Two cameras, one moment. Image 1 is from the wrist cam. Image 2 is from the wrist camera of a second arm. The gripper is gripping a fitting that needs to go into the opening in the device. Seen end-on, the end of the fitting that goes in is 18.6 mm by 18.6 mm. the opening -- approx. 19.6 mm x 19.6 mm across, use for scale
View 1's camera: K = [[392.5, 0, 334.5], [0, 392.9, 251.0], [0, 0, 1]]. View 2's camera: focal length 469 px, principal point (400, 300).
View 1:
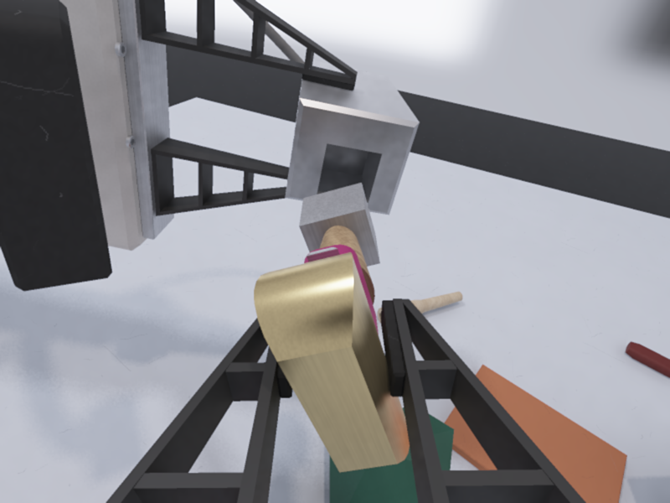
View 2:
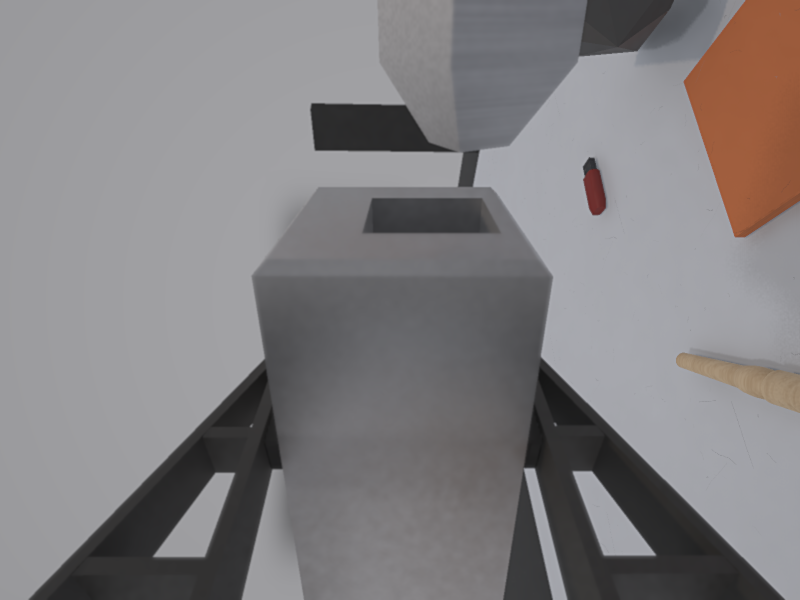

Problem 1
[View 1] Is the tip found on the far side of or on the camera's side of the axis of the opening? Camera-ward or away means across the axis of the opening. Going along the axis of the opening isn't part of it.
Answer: Far side
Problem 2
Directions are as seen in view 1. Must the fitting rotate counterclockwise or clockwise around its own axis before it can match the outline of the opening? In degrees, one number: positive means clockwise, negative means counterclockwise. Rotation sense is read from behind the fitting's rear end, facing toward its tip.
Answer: 27.9
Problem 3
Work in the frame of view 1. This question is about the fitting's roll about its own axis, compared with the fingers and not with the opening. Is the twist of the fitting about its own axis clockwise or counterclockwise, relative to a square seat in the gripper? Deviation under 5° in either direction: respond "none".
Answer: Counterclockwise
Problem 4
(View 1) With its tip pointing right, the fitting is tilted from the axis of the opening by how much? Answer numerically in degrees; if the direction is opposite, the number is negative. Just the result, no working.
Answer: 2.1
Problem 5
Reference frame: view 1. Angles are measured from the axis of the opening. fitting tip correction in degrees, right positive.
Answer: -2.1
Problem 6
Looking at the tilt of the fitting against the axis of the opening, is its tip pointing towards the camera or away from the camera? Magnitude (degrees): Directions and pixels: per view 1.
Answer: 1.2° away
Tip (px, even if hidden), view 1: (340, 201)
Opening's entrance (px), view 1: (348, 174)
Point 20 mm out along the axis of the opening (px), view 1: (352, 201)
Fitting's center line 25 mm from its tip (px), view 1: (340, 240)
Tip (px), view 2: (468, 144)
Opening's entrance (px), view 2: (428, 213)
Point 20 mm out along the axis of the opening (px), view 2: (432, 74)
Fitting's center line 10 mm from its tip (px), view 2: (472, 66)
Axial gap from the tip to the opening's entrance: 11.0 mm
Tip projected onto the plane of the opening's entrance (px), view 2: (463, 218)
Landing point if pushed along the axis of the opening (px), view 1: (338, 186)
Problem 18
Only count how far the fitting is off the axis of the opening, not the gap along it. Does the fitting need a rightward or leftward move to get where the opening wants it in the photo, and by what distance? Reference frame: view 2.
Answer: Leftward, 5.5 mm
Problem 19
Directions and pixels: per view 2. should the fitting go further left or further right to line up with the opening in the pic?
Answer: further left
